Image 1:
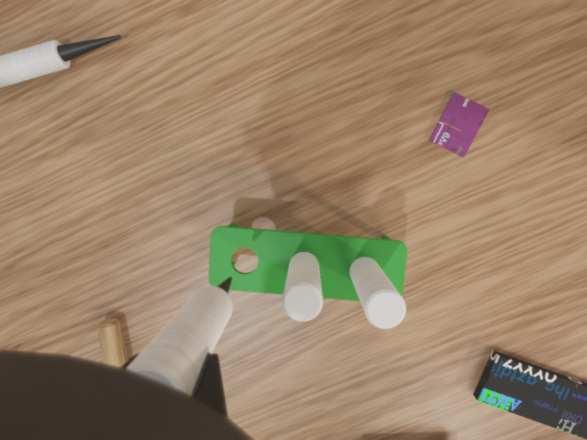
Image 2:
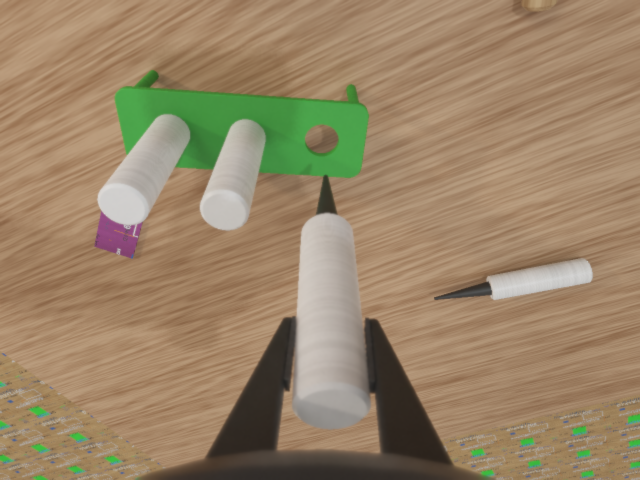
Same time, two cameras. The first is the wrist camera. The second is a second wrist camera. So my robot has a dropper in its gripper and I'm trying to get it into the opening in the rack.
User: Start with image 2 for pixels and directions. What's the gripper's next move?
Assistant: It's lined up and straight, so guide it straight in.

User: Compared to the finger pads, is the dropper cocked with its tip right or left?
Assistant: left
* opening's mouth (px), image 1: [244, 260]
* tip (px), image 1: [230, 278]
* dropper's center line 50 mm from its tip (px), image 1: [203, 318]
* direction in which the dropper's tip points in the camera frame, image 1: [0.03, -0.13, 0.99]
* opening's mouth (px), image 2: [321, 140]
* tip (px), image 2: [325, 176]
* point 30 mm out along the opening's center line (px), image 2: [322, 172]
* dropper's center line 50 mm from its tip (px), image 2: [327, 258]
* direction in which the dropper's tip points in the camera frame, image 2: [0.00, -0.60, 0.80]
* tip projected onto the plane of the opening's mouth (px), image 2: [324, 139]
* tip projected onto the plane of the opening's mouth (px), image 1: [242, 261]

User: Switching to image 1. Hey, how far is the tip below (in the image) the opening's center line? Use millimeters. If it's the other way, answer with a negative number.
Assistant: 0.6

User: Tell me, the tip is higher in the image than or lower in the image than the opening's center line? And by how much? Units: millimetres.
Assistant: lower, 0.6 mm

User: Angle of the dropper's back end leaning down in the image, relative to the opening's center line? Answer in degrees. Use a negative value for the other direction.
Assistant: 0
